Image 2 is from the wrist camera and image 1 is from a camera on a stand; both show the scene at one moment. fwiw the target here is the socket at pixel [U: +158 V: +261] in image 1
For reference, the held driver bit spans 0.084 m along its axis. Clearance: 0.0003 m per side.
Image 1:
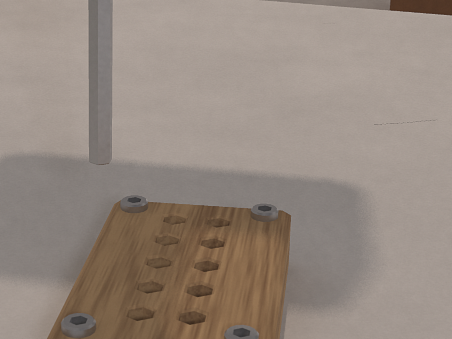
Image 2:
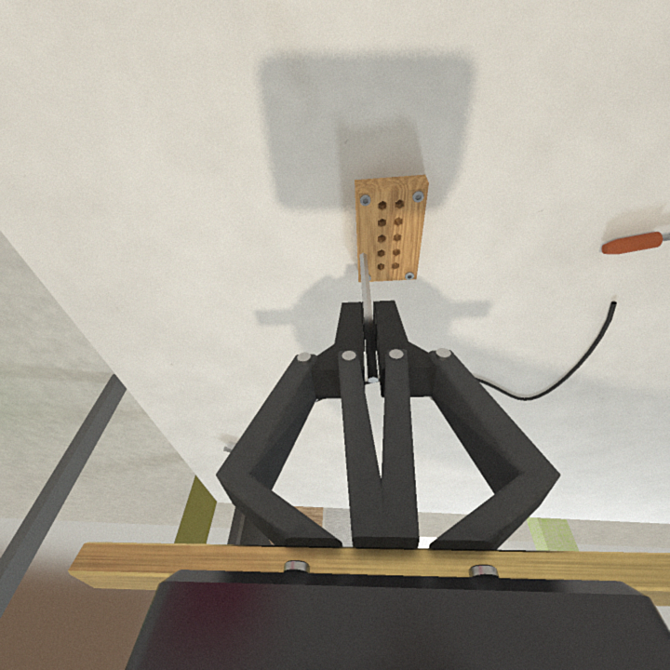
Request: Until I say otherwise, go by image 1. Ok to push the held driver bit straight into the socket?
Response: Not yet. Move the held driver bit 11 mm right and 4 mm closer to the camera. Then push it straight in.

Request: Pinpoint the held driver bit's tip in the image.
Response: (100, 161)

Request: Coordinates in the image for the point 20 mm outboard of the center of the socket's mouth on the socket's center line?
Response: (159, 165)

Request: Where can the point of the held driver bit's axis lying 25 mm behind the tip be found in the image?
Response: (100, 33)

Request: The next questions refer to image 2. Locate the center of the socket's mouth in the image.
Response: (381, 238)

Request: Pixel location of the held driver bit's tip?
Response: (363, 256)

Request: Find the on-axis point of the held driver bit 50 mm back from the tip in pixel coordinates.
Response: (368, 317)

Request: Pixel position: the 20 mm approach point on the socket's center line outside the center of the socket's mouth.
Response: (384, 258)

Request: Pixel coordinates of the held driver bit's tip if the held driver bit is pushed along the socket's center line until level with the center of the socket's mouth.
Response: (362, 237)

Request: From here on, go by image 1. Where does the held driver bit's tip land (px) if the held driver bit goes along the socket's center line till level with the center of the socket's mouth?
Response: (102, 253)

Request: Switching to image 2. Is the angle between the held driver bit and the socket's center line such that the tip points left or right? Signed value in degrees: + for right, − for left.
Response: -1

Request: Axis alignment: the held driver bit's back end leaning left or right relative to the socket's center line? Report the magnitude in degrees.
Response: right, 1 degree
